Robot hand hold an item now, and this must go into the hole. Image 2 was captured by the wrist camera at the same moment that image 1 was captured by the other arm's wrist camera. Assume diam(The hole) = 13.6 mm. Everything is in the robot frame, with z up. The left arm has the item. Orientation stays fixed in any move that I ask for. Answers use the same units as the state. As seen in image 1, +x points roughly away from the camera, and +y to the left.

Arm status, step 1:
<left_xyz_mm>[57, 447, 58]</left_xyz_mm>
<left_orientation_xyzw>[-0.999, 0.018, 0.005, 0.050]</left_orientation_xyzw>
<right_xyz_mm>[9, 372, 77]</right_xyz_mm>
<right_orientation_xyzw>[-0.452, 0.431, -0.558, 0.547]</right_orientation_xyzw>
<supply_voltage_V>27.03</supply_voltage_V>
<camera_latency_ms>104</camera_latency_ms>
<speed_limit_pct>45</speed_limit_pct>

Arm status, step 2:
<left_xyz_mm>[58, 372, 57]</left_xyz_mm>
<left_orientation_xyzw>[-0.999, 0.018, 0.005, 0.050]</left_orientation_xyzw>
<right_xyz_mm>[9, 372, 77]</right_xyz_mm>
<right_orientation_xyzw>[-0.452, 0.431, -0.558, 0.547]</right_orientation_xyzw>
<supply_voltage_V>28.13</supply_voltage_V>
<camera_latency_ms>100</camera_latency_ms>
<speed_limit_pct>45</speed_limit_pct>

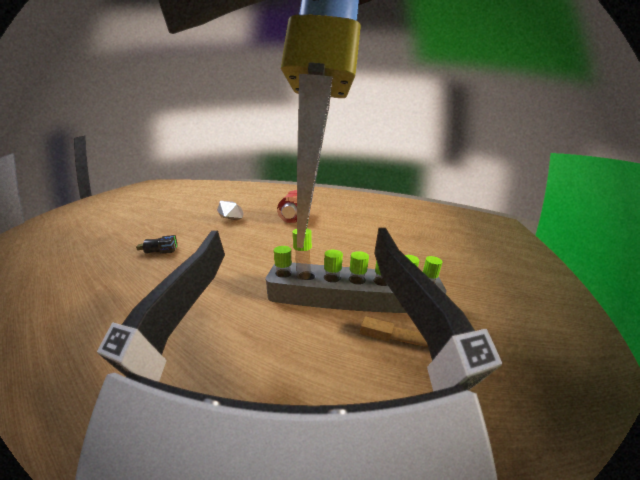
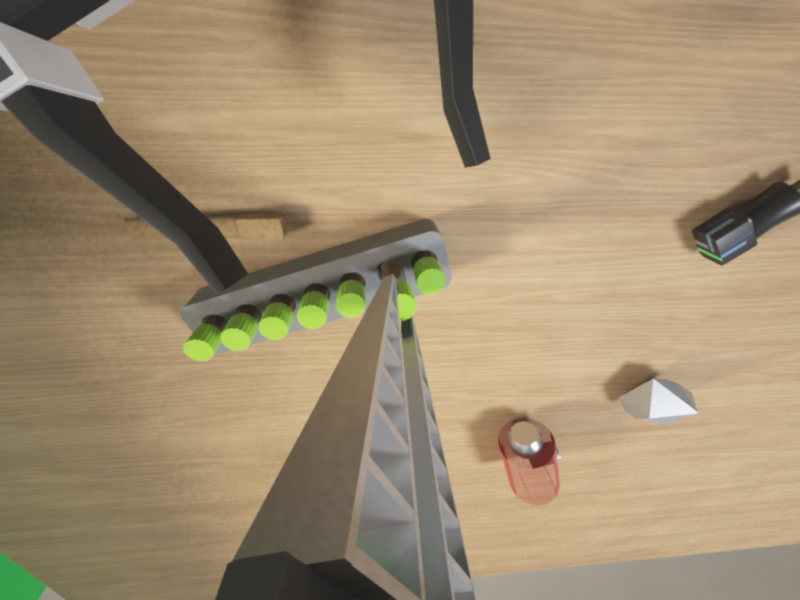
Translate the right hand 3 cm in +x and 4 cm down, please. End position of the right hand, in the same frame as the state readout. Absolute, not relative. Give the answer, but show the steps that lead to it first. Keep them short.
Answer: Now at [9, 372, 77]
Move by [30, 0, -40]
x: 9 + 30 = 39
y: 372 + 0 = 372
z: 77 - 40 = 37
=> [39, 372, 37]
